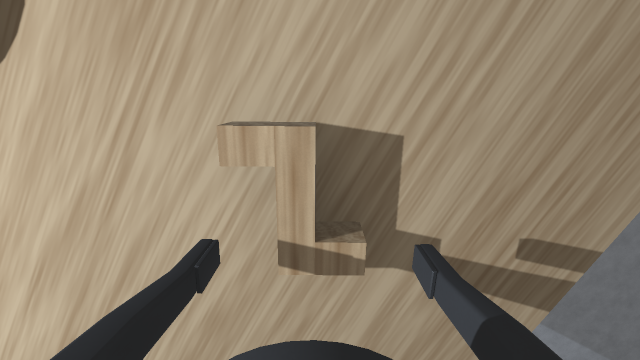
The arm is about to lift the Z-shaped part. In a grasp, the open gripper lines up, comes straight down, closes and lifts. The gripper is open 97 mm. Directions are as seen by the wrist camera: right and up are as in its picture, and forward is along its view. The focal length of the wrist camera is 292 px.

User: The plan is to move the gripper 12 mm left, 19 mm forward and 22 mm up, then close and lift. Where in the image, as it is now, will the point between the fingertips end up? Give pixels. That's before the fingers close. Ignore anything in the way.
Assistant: [296, 206]

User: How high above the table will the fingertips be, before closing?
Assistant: 17 mm

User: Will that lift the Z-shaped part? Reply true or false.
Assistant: true
